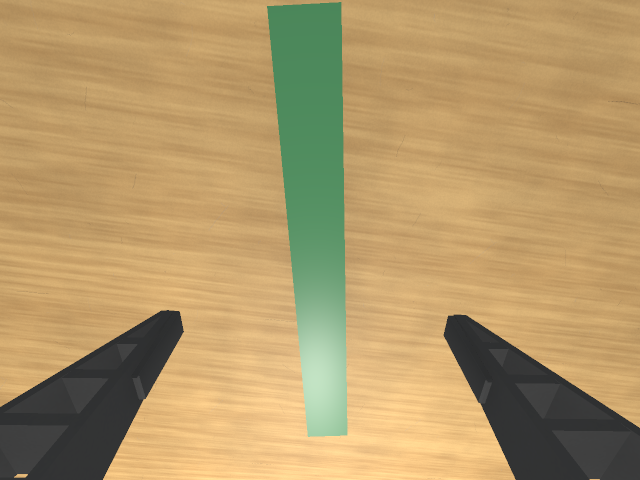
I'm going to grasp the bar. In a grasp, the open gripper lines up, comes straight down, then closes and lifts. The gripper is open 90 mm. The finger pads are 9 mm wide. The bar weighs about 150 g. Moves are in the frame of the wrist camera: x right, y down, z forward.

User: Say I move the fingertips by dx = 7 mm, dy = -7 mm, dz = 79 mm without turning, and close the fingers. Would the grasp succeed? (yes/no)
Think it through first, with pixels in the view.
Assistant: Open fingertips: (253, 274) and (405, 277)
Their height above the table: 6 mm
Way in: clear.
The fingers overlap it by 18 mm from their tips.
Width at the pads: 28 mm
Once gripped, the pads press on it head-on.
Weight: about 150 g
Center of mass: (319, 274), 4 mm horizontally from the middle of where it's gripped
The pads can hold that.
Answer: yes

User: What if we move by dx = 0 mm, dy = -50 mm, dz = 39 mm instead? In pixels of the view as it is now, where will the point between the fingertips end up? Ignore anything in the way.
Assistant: (315, 193)

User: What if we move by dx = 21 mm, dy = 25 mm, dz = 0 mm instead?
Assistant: (375, 394)

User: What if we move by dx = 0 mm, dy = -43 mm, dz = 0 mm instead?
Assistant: (314, 198)

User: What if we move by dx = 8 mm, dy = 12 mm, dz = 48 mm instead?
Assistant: (333, 322)

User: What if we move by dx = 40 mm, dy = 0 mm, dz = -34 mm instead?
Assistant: (480, 360)

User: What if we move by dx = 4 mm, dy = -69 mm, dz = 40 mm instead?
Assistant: (324, 152)

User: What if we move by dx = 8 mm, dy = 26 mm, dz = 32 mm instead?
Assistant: (333, 362)

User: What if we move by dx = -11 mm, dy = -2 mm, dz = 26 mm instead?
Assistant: (289, 301)
